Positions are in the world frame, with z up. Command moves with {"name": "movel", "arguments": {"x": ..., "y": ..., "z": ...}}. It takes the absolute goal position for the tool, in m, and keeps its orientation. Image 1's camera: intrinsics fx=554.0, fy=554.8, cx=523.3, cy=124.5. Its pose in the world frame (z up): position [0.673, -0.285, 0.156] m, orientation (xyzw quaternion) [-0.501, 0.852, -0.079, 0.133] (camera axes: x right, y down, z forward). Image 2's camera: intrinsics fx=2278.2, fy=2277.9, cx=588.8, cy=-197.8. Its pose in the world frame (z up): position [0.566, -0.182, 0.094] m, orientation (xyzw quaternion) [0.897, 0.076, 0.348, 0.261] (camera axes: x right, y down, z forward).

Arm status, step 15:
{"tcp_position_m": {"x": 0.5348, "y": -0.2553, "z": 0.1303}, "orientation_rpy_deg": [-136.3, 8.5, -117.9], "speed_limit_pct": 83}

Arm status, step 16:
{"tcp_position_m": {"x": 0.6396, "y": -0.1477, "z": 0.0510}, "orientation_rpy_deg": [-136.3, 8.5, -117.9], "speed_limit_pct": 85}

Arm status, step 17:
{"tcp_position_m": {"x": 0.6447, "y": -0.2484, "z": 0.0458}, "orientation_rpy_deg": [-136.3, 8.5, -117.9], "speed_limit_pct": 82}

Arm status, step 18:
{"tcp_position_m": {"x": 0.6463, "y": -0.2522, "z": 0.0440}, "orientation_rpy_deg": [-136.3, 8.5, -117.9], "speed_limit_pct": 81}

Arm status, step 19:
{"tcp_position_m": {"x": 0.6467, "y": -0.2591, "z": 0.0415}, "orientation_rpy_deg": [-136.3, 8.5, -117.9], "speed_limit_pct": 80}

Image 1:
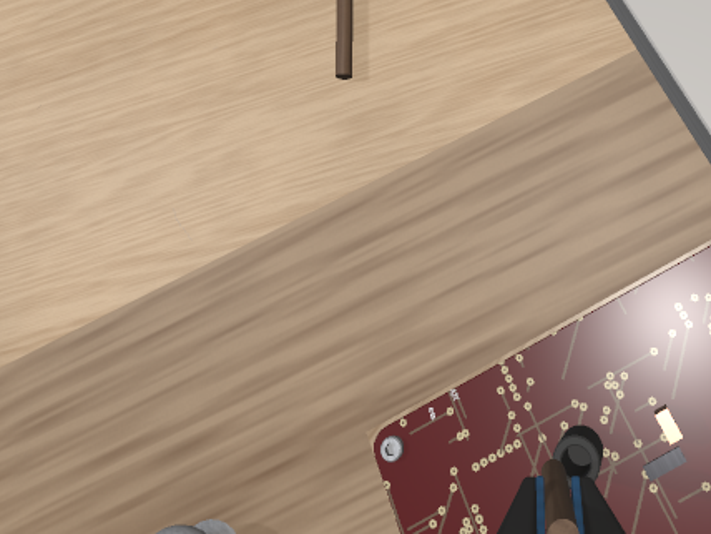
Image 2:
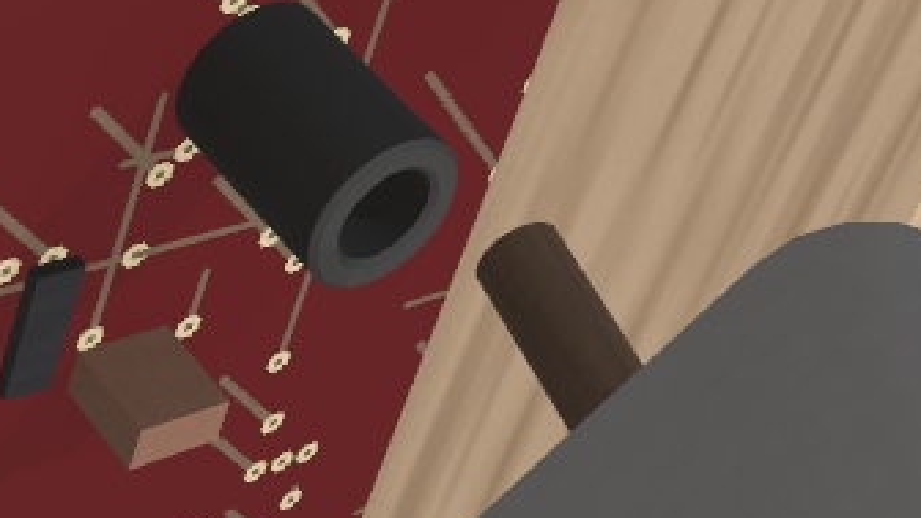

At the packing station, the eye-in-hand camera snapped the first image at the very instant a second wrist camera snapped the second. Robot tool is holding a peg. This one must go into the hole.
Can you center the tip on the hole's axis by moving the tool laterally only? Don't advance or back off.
{"name": "movel", "arguments": {"x": 0.6452, "y": -0.2627, "z": 0.0416}}
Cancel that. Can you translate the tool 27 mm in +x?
{"name": "movel", "arguments": {"x": 0.6737, "y": -0.2591, "z": 0.0415}}
